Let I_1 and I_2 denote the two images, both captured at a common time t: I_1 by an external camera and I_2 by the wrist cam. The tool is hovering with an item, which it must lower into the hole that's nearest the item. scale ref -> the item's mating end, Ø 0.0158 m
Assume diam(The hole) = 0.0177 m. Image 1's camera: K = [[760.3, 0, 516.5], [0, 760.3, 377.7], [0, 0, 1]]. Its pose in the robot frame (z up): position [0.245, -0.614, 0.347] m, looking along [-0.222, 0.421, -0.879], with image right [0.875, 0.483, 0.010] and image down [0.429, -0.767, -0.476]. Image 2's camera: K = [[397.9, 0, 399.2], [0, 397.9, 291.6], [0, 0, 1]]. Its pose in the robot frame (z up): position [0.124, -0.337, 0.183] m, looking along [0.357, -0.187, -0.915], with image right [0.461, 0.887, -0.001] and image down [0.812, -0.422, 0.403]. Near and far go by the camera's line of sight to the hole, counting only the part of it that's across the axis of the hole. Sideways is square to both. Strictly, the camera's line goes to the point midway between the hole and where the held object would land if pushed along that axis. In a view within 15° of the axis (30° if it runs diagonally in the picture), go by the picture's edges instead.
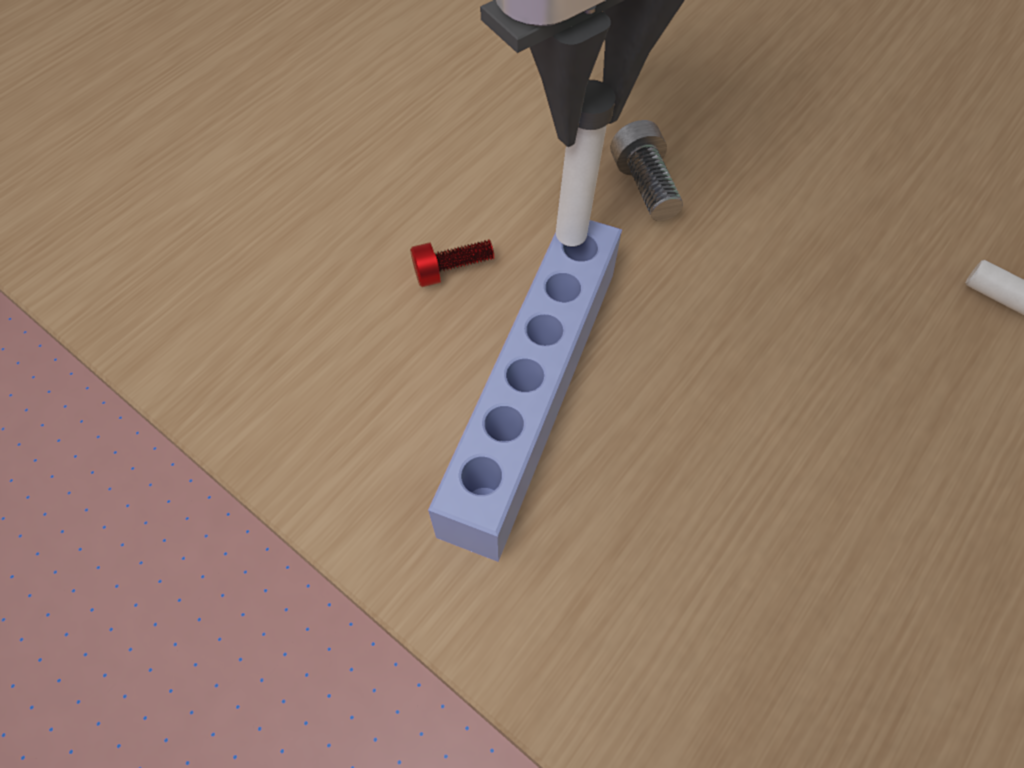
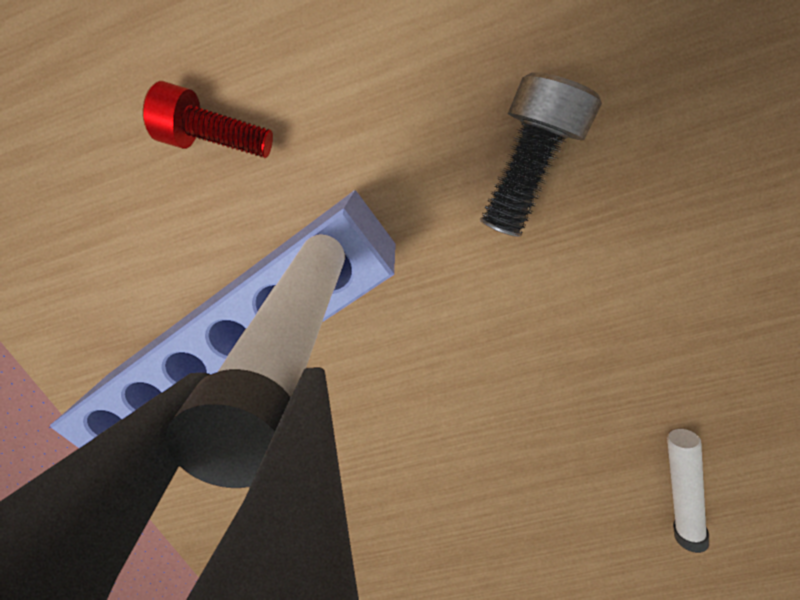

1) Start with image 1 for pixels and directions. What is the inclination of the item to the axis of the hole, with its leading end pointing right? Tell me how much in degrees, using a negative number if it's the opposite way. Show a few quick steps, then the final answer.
Leading end at [571, 234]
50 mm back along its center line: [581, 165]
If it were straight, that would be at [579, 162]
The difference has a component of 2.5 px right
At about 2.24 px/mm, that's 2.5 / 2.24 = 1.1 mm
Its tail end leans asin(1.1 / 50) = 1° that way, so its leading end points left
Answer: -1

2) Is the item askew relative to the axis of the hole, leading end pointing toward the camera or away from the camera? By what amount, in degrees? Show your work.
If it were straight, the item would be seen about 39° from end-on
It's seen about 38° from end-on
Its tail end leans 39 - 38 = 1° toward the camera, so its leading end points away from the camera
Answer: away, 1°

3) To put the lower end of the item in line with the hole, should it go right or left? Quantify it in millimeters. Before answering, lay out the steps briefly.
Leading end at [571, 234], hole at [580, 246]
Gap along the axis ≈ 2.6 mm
Pushed straight in, it lands at [570, 237]
Its miss has a component of 10.9 px left
Scale that way ≈ 1.97 px/mm
Offset = 10.9 / 1.97 = 5.5 mm
Answer: right, 5.5 mm

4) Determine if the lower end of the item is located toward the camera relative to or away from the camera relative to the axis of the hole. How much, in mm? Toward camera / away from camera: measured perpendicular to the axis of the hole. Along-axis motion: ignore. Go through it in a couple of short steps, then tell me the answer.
Image 1: leading end at [571, 234], hole at [580, 246]
Image 2: leading end at [323, 254], hole at [328, 270]
Let g be the gap along the axis, d the offset away from image 1's camera, and s the offset to the right in image 1
s ≈ -5.5 mm
In image 1 it looks 5.3 mm out along the axis: 0.62 g + 0.78 d + 0.01 s = 5.3
In image 2 it looks -4.5 mm out along the axis: 0.39 g - 0.89 d + 0.23 s = -4.5
Solving: g = 2.6 mm, d = 4.8 mm
Answer: away, 4.8 mm
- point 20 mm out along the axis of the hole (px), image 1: [584, 220]
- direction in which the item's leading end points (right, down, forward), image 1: [-0.03, 0.44, 0.90]
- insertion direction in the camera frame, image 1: [-0.01, 0.48, 0.88]
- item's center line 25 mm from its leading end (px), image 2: [309, 282]
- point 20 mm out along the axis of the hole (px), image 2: [318, 291]
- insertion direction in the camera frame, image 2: [0.00, -0.40, 0.92]
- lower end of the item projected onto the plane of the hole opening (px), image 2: [324, 252]
